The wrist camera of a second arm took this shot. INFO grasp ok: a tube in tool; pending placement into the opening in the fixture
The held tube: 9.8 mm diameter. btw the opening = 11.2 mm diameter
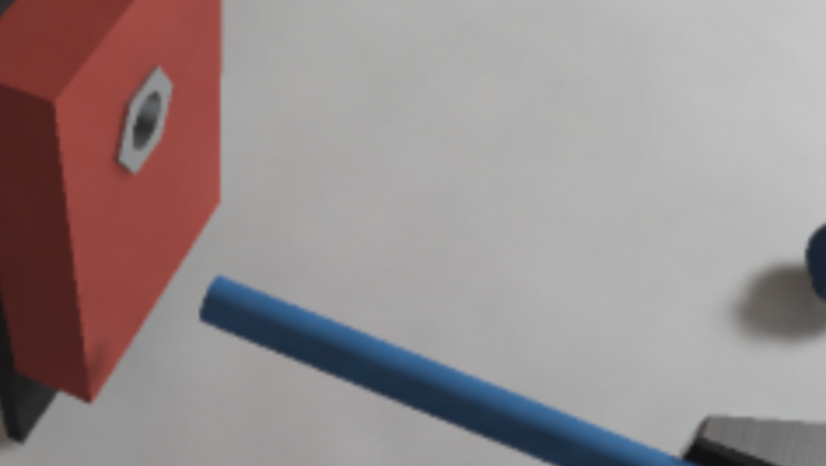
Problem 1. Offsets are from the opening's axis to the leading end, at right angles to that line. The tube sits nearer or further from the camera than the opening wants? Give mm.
Further, 25.2 mm.

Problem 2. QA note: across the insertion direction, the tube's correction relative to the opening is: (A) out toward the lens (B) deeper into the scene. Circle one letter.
A

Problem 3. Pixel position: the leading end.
(210, 298)

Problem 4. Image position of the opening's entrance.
(146, 121)

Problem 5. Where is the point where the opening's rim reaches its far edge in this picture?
(155, 126)

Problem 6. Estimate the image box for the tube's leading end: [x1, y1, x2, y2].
[199, 275, 221, 321]

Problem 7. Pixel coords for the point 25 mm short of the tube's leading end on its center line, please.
(328, 346)

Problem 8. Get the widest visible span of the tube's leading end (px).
50 px

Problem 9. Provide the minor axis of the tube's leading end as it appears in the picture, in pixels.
13 px

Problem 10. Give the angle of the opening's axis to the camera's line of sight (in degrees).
70°

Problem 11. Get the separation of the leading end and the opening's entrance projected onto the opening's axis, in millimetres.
16.0 mm

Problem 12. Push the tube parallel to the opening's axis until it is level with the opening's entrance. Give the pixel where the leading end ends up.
(137, 269)

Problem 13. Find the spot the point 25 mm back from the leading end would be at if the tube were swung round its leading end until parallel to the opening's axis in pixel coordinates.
(329, 345)
